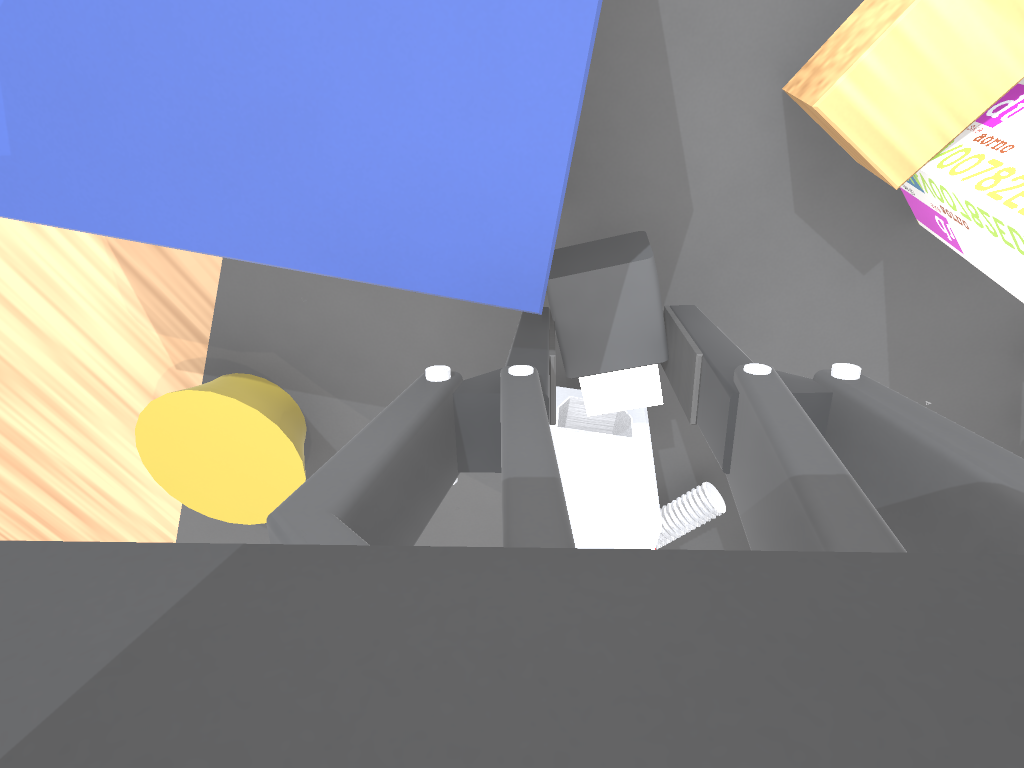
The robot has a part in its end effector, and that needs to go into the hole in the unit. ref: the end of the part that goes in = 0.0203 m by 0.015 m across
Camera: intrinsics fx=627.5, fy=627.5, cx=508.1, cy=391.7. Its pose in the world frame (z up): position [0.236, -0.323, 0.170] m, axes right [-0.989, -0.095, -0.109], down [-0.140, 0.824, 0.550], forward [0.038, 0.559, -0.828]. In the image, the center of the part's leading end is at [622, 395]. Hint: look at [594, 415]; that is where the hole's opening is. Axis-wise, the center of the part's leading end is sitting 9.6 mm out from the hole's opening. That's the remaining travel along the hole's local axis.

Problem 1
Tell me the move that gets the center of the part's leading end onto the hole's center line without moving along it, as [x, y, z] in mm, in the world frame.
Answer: [6.1, 0.0, -2.0]
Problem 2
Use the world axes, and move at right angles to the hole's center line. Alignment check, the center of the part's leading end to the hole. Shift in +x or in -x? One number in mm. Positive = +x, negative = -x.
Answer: 6.1
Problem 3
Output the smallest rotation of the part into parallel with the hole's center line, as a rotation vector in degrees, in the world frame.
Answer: [0, 0, -20]
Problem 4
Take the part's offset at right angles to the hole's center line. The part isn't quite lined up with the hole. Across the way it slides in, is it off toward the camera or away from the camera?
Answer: toward
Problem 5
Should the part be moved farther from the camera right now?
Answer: Yes
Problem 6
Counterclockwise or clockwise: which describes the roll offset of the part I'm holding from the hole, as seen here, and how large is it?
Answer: Counterclockwise, 2°.
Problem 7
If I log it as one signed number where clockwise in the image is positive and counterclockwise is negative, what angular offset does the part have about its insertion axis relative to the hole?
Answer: -2°
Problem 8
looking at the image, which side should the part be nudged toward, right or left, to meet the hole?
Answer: left
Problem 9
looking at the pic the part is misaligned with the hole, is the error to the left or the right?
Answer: to the right
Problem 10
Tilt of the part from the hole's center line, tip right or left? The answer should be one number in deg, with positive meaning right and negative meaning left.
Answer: 20
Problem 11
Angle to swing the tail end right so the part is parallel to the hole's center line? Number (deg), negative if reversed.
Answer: 20
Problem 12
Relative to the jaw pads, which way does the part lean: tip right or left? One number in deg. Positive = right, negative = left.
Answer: 12
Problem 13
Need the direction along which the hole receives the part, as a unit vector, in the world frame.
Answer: [0.00, 1.00, 0.00]
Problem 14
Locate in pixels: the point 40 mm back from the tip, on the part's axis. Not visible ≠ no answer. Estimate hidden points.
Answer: [597, 262]
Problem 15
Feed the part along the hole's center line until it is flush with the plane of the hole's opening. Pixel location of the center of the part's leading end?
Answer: [616, 423]
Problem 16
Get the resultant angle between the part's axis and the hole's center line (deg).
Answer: 20°
